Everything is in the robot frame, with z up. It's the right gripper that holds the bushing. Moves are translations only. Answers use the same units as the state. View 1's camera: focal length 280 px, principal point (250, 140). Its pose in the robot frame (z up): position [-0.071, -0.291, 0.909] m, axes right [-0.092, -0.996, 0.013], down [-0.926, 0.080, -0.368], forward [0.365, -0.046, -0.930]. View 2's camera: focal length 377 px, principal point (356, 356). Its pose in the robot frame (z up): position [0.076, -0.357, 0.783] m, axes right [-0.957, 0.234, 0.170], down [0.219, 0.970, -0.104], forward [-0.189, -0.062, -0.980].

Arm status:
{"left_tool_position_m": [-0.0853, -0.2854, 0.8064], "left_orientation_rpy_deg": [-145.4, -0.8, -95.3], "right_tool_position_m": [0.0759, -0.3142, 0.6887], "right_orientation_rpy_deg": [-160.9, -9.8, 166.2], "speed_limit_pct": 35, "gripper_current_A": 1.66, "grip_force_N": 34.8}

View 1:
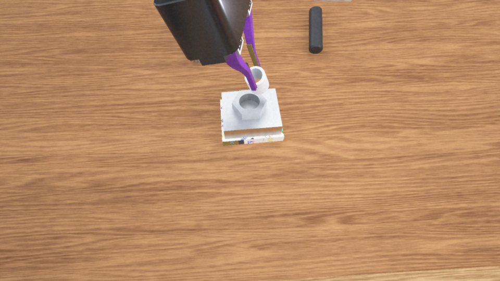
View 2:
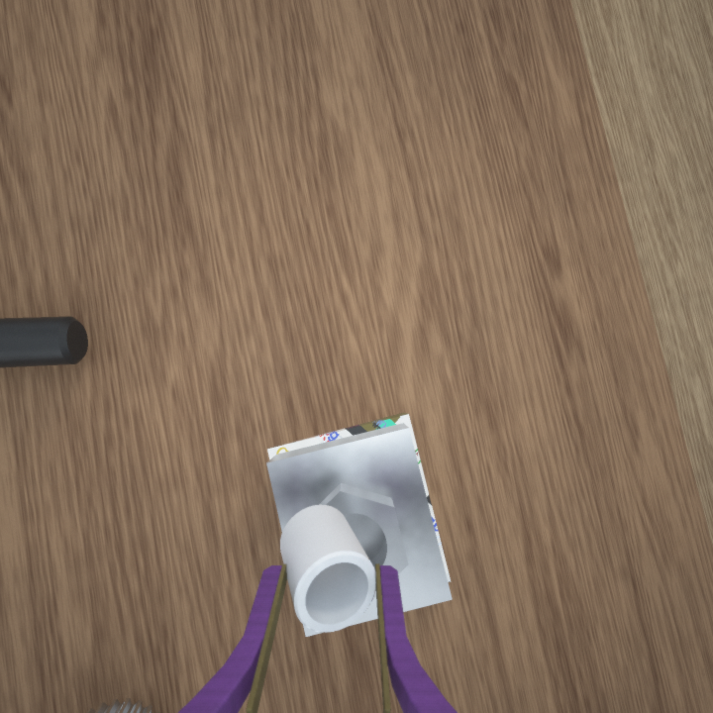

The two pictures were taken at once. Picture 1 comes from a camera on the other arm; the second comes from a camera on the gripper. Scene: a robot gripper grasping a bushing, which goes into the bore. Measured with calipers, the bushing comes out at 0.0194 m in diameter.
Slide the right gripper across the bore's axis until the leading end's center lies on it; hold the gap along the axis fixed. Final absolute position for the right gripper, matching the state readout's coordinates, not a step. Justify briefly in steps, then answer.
Now at [0.0759, -0.3142, 0.6887]
Move by [-0.0081, 0.0105, 0.0014]
x: 0.0759 - 0.0081 = 0.0678
y: -0.3142 + 0.0105 = -0.3037
z: 0.6887 + 0.0014 = 0.6901
So: [0.0678, -0.3037, 0.6901]
